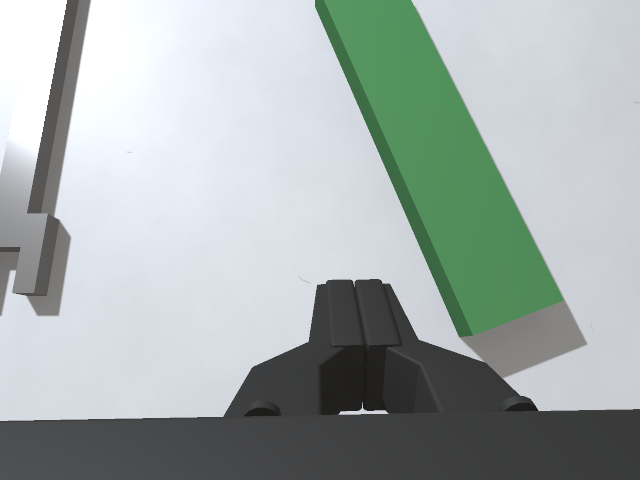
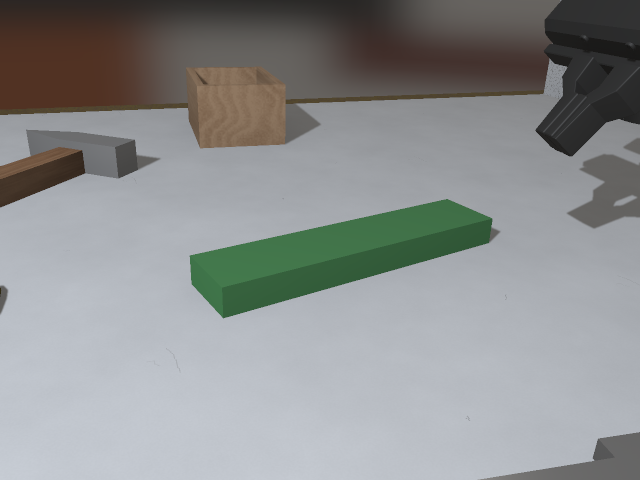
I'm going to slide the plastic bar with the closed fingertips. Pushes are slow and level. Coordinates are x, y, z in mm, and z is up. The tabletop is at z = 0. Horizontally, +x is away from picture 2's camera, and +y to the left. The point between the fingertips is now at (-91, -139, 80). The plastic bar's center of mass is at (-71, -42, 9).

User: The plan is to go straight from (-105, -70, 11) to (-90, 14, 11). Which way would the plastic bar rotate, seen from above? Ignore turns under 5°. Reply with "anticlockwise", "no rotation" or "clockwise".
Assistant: clockwise
